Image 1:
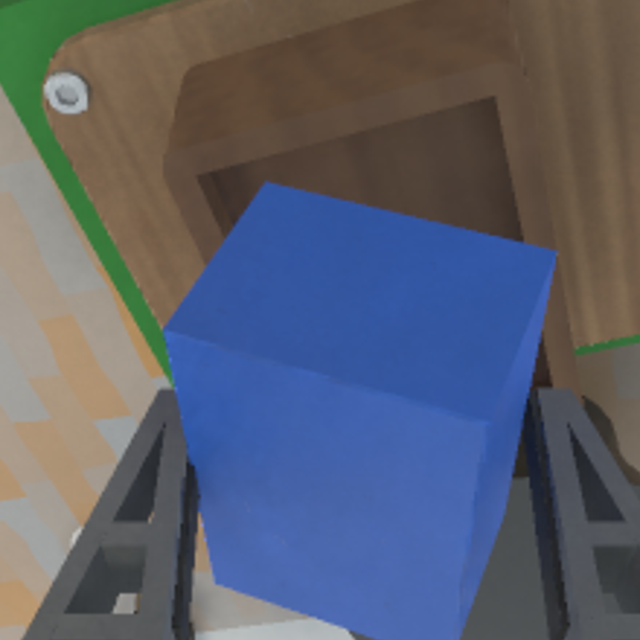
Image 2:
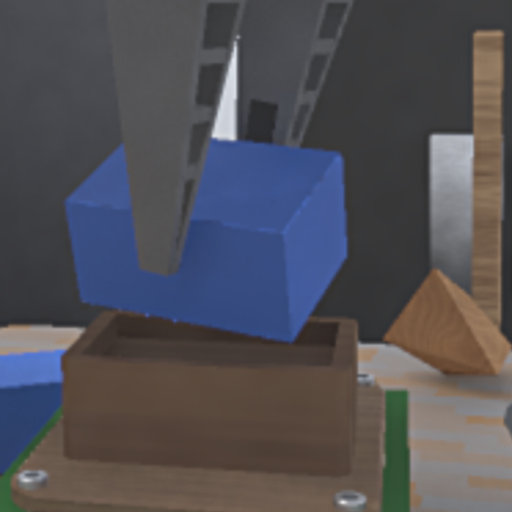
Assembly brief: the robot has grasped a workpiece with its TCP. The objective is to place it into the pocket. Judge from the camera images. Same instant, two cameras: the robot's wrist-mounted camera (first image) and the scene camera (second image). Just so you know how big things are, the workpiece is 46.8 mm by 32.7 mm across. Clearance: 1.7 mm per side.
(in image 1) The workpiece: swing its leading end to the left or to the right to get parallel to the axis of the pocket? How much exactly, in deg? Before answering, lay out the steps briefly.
Leading end at (399, 364)
20 mm back along its center line: (340, 485)
If it were straight, that would be at (405, 486)
The difference has a component of 65.0 px to the left
At about 8.92 px/mm, that's 65.0 / 8.92 = 7.3 mm
Its tail end leans asin(7.3 / 20) = 21° that way, so its leading end points to the right
=> 21° left

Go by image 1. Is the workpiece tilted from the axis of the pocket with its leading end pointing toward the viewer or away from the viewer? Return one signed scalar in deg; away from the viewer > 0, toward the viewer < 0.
-3

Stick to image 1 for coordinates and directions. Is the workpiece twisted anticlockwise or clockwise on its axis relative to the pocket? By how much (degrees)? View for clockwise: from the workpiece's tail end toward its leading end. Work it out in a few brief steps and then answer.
Across its leading end, its midline runs from (278, 331) to (527, 400)
Matched to the pocket, that would run from (285, 358) to (527, 371)
So it's rolled about 17° clockwise
=> 17° clockwise
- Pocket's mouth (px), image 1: (393, 301)
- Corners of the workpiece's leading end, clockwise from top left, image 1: (266, 180), (558, 249), (505, 511), (288, 446)
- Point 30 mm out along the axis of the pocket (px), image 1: (401, 469)
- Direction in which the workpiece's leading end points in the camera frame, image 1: [0.37, -0.73, 0.57]
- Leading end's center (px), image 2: (214, 279)
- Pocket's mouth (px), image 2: (215, 338)
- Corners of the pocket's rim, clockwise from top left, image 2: (117, 314), (339, 322), (331, 366), (79, 355)
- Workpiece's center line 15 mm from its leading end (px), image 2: (207, 218)
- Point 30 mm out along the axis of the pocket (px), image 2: (213, 198)
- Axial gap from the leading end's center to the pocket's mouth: 12.6 mm
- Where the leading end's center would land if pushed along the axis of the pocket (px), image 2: (215, 337)
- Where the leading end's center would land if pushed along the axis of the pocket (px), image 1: (396, 300)
